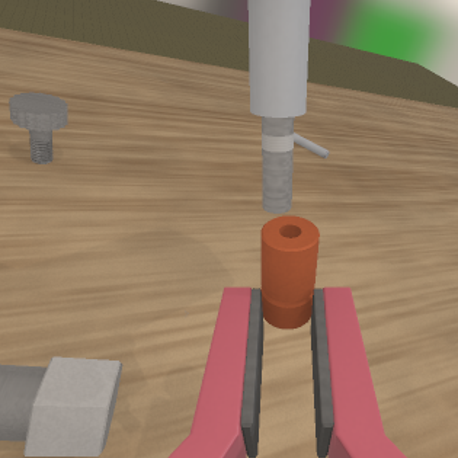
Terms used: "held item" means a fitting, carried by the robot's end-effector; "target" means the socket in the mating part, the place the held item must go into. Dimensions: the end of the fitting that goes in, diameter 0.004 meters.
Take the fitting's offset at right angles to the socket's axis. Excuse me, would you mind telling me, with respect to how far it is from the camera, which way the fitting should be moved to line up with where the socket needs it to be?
Farther from the camera
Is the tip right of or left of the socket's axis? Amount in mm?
2 mm left
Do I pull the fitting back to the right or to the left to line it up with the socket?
right
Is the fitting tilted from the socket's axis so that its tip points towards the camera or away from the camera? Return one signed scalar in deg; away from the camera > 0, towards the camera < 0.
-7
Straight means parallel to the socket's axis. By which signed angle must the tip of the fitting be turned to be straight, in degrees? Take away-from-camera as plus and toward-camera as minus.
+7°
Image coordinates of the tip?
(277, 207)
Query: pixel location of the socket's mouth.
(290, 231)
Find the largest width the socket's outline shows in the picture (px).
22
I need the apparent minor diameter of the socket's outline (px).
13
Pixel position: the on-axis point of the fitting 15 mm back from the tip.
(278, 95)
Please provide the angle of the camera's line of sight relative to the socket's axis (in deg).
54
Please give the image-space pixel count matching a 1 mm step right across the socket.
4.9
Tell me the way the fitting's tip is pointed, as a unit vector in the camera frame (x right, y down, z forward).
[-0.02, 0.91, 0.42]
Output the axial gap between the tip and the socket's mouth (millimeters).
18
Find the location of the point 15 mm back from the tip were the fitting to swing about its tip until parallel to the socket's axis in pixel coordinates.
(279, 99)
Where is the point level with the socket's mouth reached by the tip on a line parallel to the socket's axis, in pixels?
(275, 300)
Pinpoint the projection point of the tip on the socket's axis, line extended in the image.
(293, 150)
